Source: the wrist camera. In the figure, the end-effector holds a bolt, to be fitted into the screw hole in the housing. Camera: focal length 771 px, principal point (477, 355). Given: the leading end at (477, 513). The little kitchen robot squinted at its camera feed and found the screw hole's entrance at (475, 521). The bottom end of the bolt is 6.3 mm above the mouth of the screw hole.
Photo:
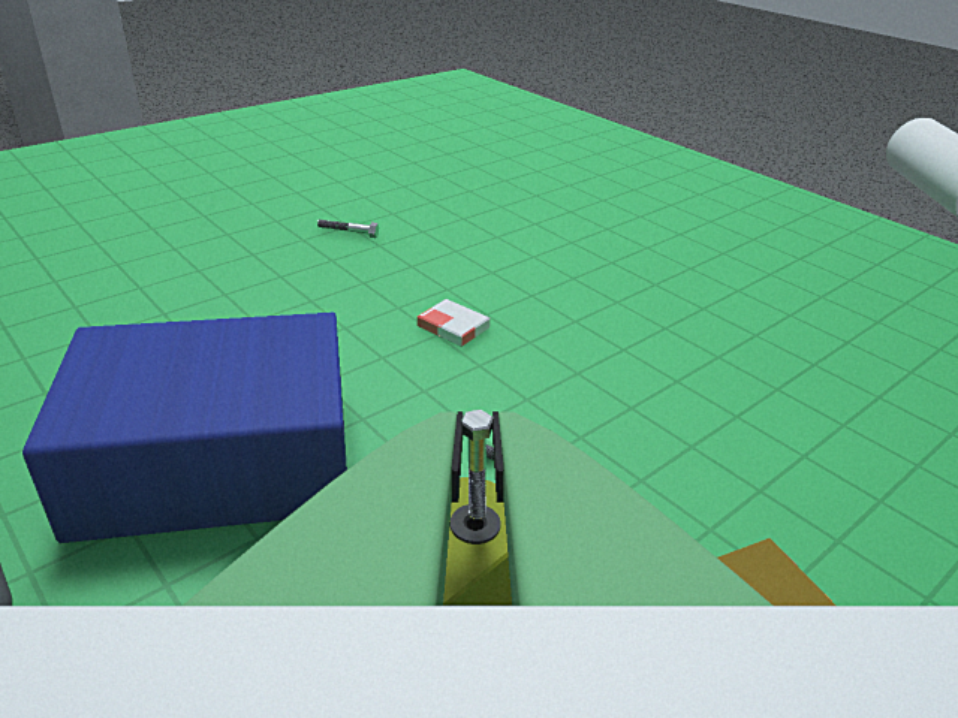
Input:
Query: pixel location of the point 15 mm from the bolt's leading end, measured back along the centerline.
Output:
(477, 465)
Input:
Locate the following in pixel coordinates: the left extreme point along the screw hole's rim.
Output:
(466, 521)
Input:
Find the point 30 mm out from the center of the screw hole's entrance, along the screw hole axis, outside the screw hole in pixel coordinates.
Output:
(480, 425)
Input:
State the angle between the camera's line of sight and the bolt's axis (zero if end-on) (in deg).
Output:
43
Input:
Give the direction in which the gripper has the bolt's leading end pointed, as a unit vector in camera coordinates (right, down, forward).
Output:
[0.00, 0.81, 0.58]
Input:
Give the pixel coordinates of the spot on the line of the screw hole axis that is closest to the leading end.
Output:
(476, 503)
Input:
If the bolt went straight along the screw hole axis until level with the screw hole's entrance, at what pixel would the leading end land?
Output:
(475, 532)
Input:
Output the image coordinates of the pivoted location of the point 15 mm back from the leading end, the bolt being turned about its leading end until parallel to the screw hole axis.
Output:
(479, 464)
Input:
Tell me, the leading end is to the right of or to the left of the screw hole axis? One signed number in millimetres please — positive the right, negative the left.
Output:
0.3
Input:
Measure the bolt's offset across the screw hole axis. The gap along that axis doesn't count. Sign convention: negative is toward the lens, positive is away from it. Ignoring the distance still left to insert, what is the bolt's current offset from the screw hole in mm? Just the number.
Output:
-3.2
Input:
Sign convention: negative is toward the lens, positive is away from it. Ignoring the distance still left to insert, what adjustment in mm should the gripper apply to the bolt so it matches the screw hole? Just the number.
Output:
3.2
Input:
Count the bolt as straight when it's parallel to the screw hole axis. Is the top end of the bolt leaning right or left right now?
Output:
Left
